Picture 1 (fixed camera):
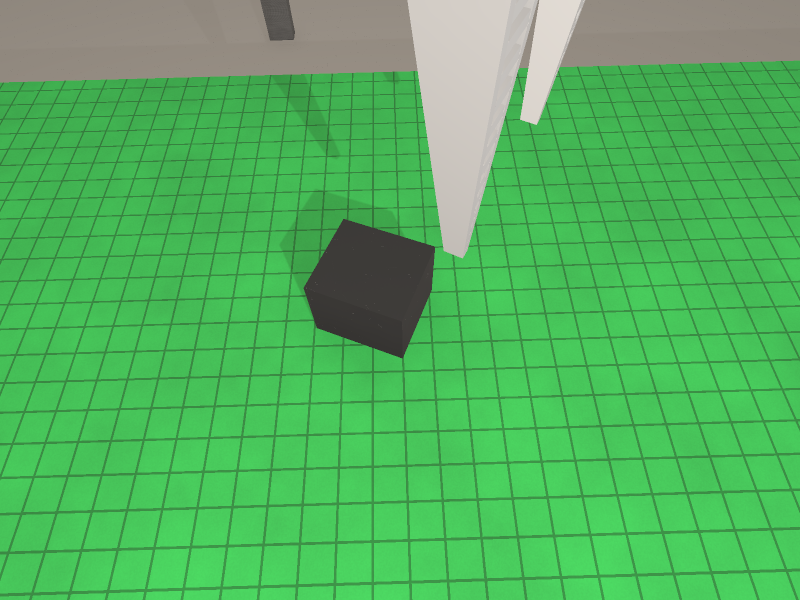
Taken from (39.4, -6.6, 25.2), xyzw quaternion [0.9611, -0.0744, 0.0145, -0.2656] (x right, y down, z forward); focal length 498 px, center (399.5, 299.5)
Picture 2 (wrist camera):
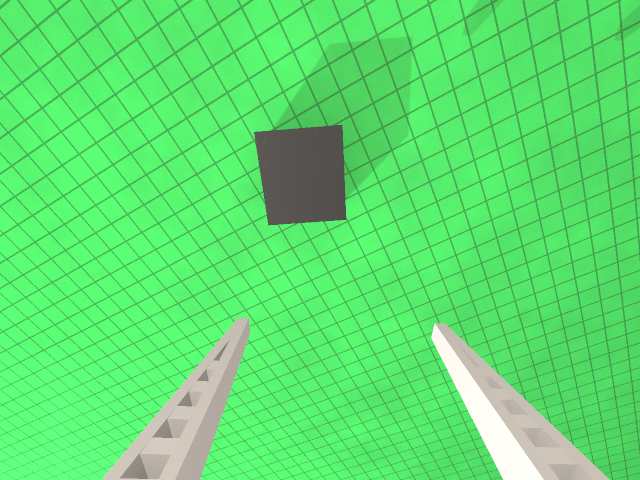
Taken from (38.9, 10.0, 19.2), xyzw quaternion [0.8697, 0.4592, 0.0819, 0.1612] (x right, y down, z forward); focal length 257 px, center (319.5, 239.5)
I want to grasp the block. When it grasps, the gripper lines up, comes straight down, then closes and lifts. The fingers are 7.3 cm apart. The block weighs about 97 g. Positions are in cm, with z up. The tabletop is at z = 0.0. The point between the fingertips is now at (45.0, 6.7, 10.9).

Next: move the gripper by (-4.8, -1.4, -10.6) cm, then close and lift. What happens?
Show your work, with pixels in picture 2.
Open fingertips: (229, 194) and (328, 197)
Their height above the table: 0.4 cm
Way in: a finger hits the block at (337, 216).
Answer: A finger hits the block on the way in.

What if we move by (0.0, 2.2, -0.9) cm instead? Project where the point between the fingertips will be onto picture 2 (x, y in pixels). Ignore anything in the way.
(384, 289)

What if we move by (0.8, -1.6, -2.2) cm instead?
(319, 323)
